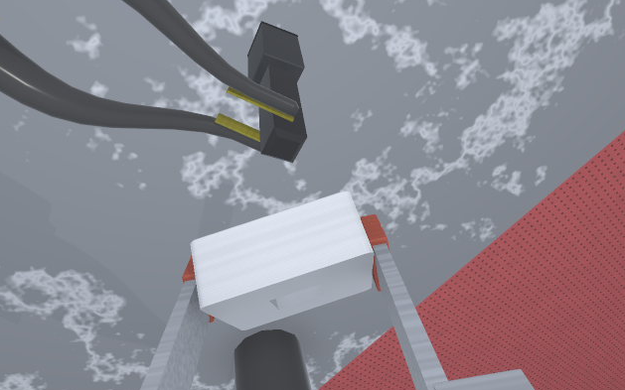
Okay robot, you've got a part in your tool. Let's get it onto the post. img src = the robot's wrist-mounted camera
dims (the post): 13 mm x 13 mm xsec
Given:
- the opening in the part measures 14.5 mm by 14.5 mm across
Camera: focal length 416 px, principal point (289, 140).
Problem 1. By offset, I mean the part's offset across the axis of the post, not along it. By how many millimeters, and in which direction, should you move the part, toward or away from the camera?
7.3 mm toward the camera
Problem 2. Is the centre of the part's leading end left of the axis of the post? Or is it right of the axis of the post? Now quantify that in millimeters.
3.5 mm left
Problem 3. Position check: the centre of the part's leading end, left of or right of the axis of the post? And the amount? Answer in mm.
3.5 mm left
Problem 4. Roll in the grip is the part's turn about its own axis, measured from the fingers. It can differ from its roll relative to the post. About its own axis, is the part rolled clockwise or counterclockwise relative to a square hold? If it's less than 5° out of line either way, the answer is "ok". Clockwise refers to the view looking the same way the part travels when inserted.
ok
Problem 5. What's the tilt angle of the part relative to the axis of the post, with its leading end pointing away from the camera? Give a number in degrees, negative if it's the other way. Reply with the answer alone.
-20
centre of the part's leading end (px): (282, 240)
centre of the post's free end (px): (284, 149)
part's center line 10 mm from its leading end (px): (291, 272)
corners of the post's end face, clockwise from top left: (277, 136), (300, 143), (290, 161), (267, 154)
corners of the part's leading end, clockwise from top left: (187, 241), (349, 188), (353, 240), (233, 279)
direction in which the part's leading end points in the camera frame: [-0.27, -0.80, 0.53]
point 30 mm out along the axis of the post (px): (291, 210)
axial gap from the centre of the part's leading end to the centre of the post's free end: 35.1 mm
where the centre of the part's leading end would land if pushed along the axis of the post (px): (276, 165)
